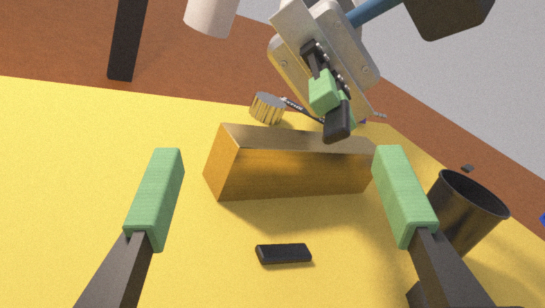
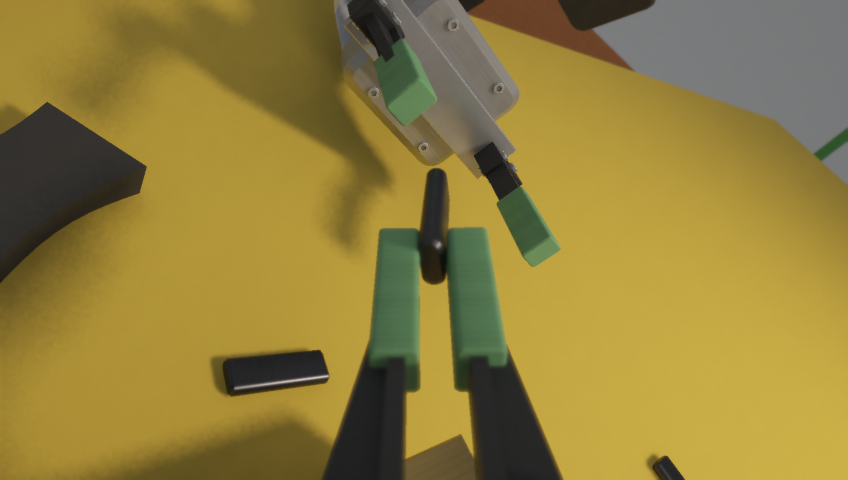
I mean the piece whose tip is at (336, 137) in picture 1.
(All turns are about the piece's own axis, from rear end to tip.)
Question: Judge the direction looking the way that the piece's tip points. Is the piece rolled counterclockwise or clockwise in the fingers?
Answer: Counterclockwise
